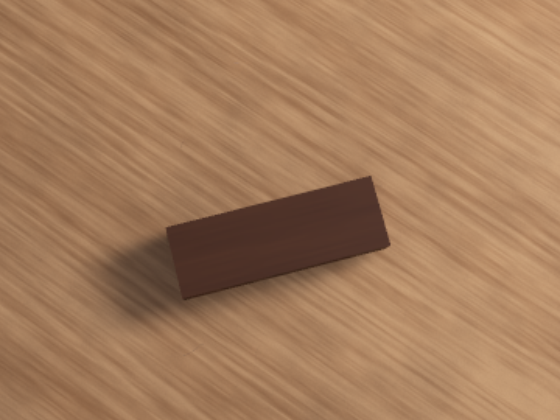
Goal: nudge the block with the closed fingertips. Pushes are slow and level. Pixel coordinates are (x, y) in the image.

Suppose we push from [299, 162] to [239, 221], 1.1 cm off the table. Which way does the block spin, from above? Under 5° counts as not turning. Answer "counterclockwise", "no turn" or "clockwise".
counterclockwise
